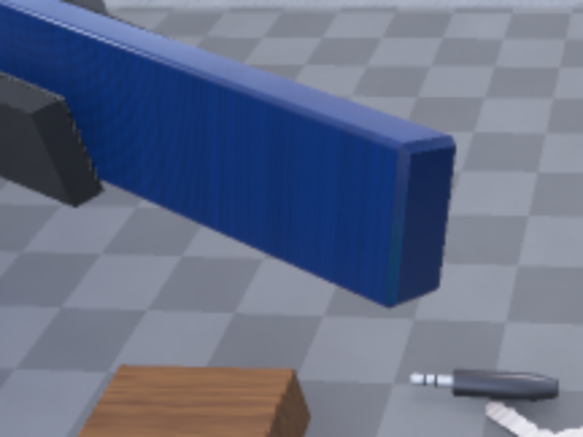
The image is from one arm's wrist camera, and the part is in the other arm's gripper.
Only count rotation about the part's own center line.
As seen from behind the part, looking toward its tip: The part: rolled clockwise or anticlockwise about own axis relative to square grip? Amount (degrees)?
19 degrees anticlockwise

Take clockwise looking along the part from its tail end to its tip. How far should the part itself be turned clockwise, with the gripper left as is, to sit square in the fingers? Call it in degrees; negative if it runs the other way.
19

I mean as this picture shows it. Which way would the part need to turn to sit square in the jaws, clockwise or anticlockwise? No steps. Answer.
anticlockwise
